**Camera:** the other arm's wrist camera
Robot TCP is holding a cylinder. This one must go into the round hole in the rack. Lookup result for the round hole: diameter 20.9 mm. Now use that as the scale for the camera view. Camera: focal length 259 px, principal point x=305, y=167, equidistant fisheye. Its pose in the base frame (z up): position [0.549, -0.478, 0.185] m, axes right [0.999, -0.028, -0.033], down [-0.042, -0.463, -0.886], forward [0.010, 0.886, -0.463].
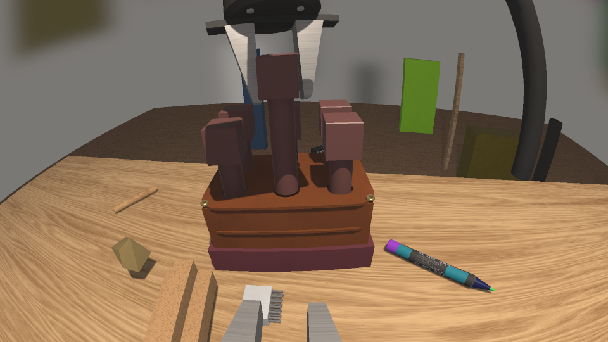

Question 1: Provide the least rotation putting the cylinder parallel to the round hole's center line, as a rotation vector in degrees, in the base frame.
[0, 0, 0]
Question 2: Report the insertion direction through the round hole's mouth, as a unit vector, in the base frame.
[0.00, 0.00, -1.00]
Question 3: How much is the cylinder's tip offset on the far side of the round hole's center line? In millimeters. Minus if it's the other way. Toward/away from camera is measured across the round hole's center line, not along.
-0.5
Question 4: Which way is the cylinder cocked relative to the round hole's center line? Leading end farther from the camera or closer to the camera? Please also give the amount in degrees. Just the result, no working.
0°
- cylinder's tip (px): x=286, y=188
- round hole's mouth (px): x=286, y=189
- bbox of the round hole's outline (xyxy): [274, 182, 299, 196]
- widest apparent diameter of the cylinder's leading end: 23 px
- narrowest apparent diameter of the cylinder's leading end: 12 px
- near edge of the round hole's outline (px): x=287, y=196
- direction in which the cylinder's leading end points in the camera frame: [0.03, 0.89, 0.46]
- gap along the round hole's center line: 1.1 mm
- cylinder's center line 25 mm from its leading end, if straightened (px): x=284, y=161
